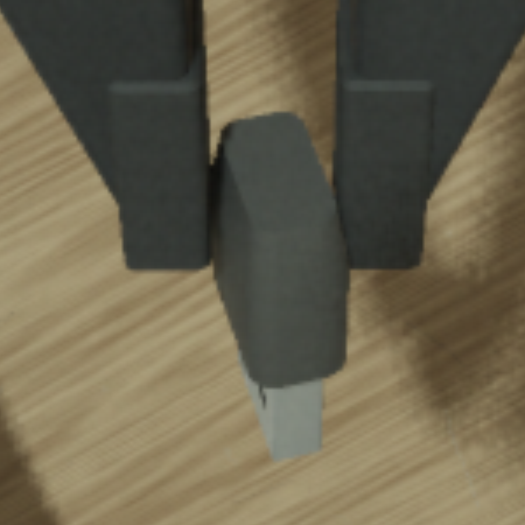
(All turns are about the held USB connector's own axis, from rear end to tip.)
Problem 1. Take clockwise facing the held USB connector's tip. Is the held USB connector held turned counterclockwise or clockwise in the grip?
Clockwise
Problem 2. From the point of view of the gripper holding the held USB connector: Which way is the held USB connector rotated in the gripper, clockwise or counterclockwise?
Counterclockwise
